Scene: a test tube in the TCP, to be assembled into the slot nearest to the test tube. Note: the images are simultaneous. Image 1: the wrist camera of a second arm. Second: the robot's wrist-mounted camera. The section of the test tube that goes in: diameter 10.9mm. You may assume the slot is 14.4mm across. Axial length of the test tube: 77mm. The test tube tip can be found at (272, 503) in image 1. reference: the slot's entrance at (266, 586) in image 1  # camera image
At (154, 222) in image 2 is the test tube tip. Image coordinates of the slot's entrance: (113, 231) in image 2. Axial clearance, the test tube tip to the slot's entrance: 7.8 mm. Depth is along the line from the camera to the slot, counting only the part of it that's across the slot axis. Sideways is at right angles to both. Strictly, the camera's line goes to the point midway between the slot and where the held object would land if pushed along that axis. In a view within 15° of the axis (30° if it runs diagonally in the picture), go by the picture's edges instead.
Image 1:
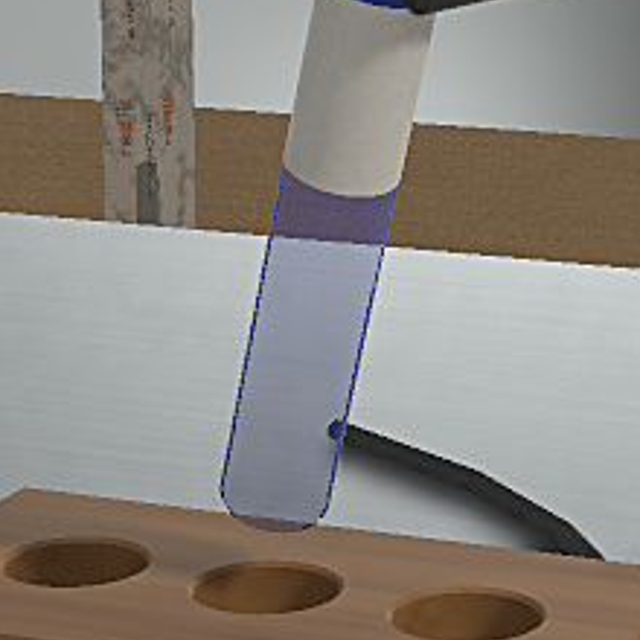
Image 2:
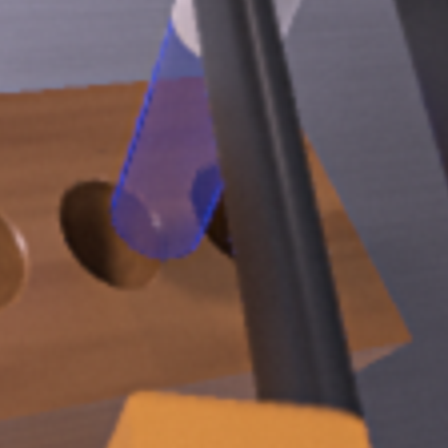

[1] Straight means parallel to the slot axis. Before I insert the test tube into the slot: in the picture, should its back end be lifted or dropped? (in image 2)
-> Dropped
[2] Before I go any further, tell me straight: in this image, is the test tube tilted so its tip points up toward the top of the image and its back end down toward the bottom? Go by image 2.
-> No
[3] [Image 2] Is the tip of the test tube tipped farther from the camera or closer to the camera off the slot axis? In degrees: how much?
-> 11° farther
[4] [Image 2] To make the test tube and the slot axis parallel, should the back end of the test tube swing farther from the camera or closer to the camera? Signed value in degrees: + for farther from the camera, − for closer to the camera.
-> 11
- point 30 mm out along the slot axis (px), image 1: (263, 290)
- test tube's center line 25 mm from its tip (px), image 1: (317, 287)
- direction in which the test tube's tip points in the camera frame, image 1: [-0.21, 0.88, 0.43]
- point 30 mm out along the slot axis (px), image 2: (249, 120)
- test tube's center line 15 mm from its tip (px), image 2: (180, 152)
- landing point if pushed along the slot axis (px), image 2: (122, 248)
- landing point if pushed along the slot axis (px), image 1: (273, 579)
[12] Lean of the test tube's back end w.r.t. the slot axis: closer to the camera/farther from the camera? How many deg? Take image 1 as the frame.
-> 17° closer
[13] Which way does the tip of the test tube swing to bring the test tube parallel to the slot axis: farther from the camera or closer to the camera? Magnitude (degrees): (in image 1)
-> 17° closer
